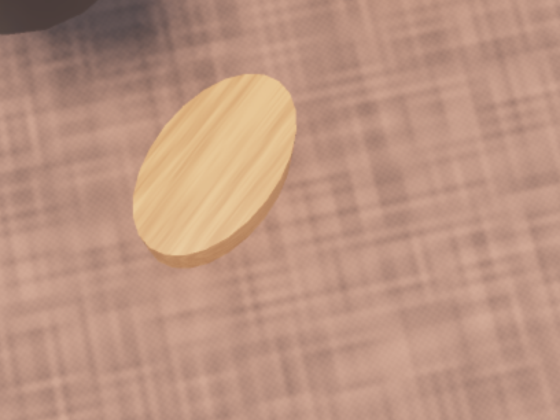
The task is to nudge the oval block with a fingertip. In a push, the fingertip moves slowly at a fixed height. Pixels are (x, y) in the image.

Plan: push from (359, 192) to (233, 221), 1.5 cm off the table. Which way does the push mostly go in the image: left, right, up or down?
left

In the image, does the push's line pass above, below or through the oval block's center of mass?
Below it

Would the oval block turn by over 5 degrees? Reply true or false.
true
